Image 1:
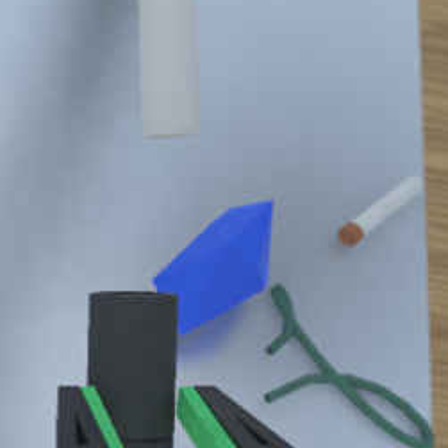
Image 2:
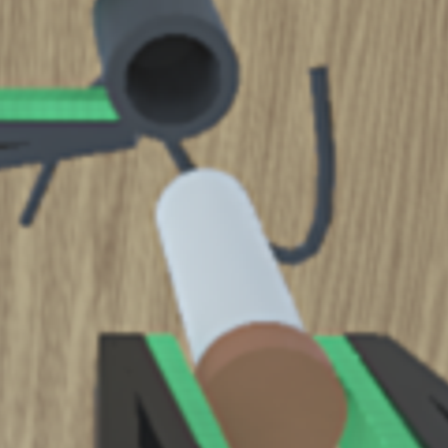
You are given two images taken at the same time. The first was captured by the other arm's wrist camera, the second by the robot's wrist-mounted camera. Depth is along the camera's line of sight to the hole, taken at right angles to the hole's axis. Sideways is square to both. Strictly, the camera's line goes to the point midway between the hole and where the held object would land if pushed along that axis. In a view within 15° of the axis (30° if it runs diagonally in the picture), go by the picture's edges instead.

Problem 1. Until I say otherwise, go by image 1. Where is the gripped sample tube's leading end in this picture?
(170, 136)
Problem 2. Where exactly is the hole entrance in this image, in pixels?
(133, 293)
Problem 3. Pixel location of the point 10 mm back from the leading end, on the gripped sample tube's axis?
(169, 70)
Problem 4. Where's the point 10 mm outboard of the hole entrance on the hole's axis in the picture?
(135, 229)
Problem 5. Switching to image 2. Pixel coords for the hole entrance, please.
(172, 79)
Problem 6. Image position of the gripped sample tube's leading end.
(202, 210)
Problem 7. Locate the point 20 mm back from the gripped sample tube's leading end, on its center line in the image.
(227, 282)
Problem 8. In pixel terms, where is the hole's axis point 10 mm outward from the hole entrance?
(182, 109)
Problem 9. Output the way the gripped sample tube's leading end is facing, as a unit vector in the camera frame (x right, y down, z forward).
[0.10, -0.31, 0.94]
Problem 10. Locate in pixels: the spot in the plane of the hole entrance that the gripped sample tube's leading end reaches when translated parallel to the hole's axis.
(177, 127)
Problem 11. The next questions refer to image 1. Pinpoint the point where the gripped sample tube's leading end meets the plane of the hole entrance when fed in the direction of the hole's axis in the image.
(166, 292)
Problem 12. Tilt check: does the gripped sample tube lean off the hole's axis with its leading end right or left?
right
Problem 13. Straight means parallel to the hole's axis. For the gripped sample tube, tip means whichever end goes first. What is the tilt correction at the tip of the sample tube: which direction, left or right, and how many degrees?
Left, 3°
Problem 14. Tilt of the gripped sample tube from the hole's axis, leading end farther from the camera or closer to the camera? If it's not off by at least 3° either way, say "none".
none
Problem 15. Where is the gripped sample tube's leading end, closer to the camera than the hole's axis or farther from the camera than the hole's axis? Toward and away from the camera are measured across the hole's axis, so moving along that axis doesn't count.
farther
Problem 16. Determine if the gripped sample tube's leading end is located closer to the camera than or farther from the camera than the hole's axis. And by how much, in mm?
2 mm farther
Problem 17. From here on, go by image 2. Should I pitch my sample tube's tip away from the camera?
No.
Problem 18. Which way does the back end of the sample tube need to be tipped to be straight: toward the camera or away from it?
The back end needs to be tipped away from the camera.
